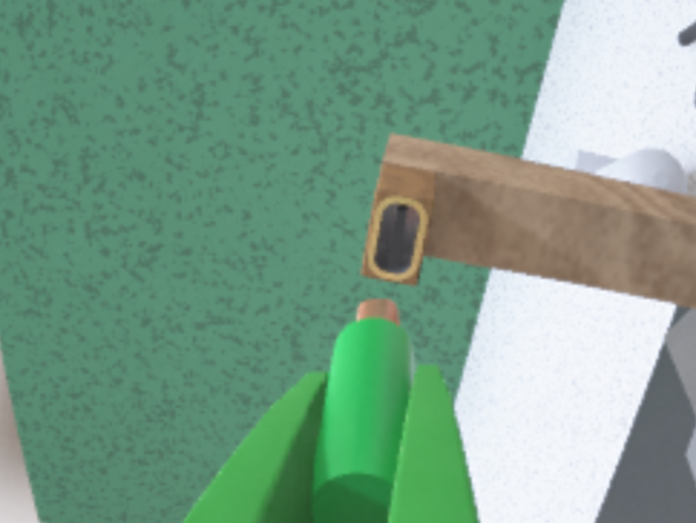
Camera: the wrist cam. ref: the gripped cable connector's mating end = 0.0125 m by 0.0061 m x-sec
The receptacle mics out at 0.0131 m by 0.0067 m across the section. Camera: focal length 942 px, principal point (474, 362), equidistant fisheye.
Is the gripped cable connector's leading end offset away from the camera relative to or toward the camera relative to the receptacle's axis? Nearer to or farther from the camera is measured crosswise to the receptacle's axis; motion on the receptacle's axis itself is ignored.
Away
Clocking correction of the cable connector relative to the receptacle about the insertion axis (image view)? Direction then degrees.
CW 16 deg
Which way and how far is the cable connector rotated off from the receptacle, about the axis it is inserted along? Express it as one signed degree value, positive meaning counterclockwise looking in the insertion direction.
+16°
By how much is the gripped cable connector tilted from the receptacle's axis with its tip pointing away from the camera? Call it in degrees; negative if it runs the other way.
0
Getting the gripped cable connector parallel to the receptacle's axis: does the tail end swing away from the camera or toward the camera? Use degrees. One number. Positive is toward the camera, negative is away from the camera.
0
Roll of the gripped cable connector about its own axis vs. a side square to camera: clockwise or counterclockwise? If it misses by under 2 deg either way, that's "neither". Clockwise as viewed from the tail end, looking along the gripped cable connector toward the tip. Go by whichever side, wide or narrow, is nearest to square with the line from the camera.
Counterclockwise
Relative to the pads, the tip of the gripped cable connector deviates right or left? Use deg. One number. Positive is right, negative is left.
-2
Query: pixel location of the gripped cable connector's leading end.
(381, 334)
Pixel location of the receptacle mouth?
(396, 238)
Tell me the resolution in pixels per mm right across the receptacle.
5.8
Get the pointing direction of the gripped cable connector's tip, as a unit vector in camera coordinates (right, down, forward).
[-0.04, -0.48, 0.88]
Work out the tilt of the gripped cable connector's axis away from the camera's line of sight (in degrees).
27 deg
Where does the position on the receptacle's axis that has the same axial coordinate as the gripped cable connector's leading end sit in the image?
(386, 296)
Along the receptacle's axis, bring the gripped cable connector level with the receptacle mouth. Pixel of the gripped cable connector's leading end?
(392, 272)
